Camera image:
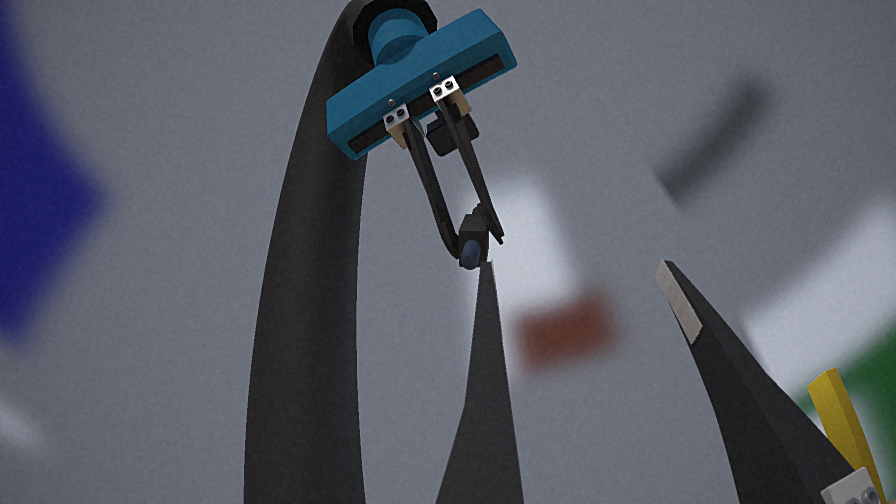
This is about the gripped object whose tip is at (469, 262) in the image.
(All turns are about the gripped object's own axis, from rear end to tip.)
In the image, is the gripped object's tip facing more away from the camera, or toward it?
Toward

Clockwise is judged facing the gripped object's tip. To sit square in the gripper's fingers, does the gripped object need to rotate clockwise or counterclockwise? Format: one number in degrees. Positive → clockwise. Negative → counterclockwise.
-27.9
